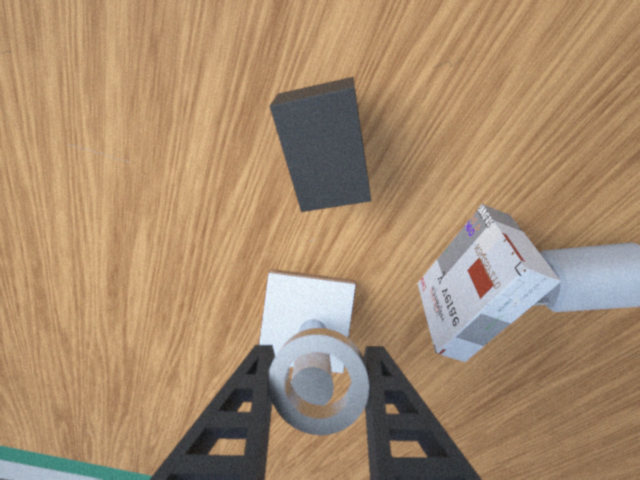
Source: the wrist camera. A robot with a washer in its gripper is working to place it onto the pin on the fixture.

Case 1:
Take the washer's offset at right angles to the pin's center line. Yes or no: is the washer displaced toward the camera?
Yes

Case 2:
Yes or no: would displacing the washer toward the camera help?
No

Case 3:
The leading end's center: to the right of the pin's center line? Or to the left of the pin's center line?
Right

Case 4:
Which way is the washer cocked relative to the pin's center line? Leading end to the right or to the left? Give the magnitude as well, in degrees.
Right, 7°

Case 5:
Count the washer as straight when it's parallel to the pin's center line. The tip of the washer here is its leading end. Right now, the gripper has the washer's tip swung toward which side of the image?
Right

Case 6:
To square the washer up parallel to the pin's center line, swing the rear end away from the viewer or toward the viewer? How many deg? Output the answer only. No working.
Away, 1°

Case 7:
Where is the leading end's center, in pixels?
(320, 374)

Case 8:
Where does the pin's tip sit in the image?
(312, 388)

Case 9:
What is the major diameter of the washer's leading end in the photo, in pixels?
95 px

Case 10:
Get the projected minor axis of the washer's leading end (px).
91 px

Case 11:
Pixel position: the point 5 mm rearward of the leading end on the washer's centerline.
(318, 383)

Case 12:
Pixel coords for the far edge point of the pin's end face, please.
(312, 409)

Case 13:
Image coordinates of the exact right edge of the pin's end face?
(333, 387)

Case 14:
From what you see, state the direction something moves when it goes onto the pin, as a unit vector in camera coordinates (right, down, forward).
[-0.03, -0.03, 1.00]

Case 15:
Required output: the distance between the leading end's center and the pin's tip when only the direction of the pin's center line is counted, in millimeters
30.3 mm

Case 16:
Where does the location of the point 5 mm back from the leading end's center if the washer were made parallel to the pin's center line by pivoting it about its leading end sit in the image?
(320, 383)

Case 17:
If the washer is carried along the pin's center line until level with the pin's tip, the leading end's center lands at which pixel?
(318, 334)
